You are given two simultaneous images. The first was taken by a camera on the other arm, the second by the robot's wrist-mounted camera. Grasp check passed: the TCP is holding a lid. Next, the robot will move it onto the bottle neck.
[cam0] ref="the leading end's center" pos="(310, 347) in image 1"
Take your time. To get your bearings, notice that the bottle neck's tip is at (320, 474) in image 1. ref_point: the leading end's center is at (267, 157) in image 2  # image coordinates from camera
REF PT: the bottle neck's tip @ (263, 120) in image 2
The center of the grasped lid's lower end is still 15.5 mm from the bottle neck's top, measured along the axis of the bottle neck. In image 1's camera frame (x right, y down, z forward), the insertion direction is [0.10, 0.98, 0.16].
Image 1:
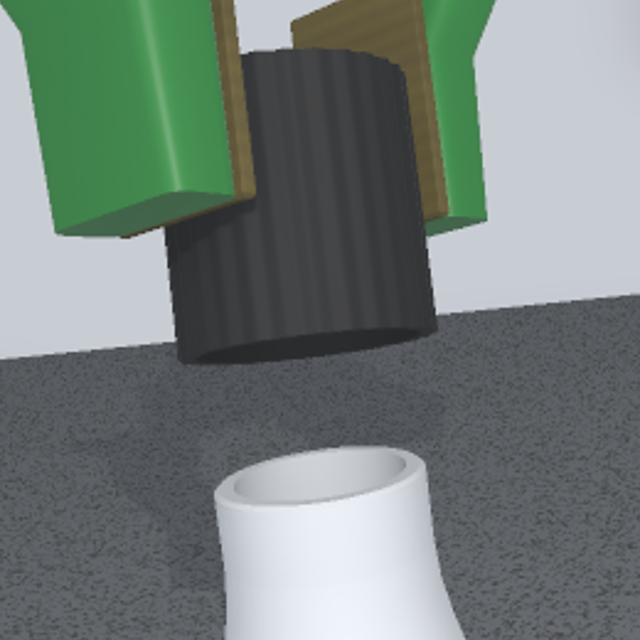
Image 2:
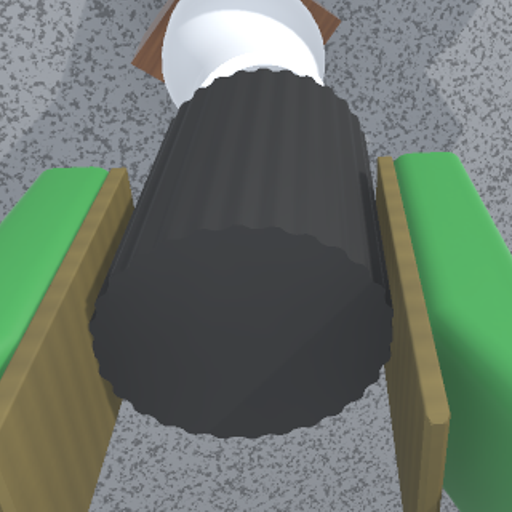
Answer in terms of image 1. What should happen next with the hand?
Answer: Swing the lid's tail end 15° to the near side, pivoting on its leading end. Move the lid 1 mm left and 1 mm to the near side. Then slide it straight on.
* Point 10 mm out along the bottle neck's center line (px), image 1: (310, 393)
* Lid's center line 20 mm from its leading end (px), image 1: (290, 183)
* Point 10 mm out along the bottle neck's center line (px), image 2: (269, 142)
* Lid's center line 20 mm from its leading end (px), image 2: (256, 255)
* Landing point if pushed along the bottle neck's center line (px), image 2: (257, 120)
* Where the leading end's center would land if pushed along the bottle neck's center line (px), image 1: (326, 471)
